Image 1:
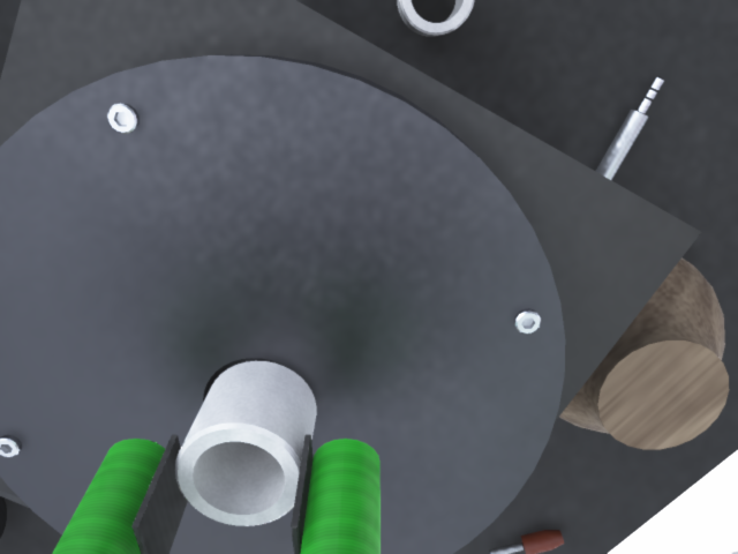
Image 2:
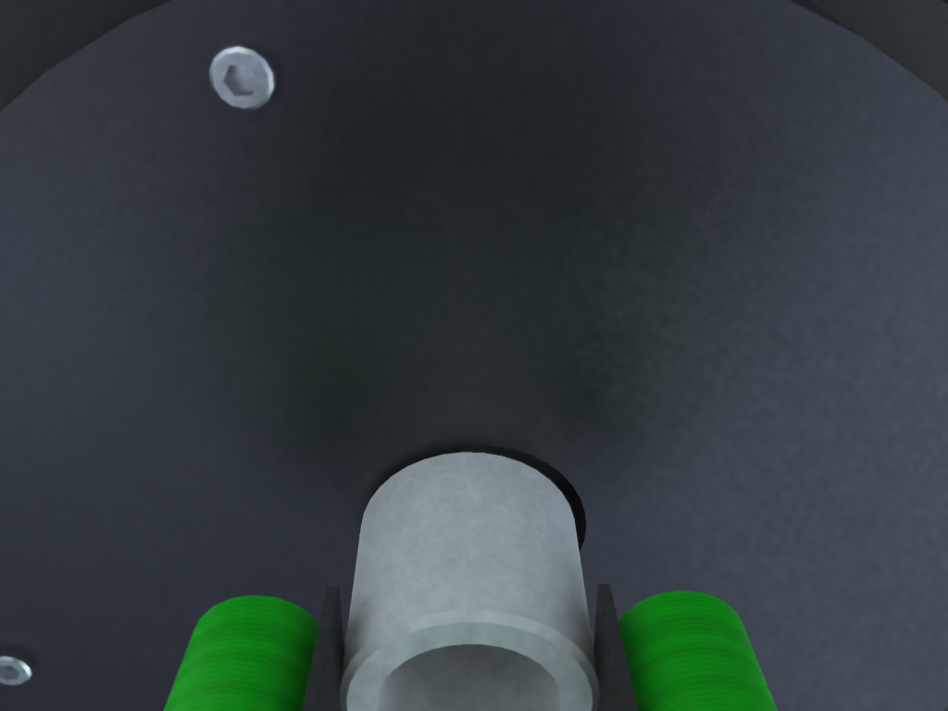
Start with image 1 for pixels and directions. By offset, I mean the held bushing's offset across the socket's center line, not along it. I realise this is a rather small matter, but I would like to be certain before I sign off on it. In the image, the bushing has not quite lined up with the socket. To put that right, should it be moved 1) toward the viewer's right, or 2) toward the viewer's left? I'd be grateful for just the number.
2
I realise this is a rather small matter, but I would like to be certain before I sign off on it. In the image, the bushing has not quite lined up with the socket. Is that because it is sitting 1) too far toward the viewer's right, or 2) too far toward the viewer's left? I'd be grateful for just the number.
1
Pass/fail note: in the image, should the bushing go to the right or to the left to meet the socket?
To the left
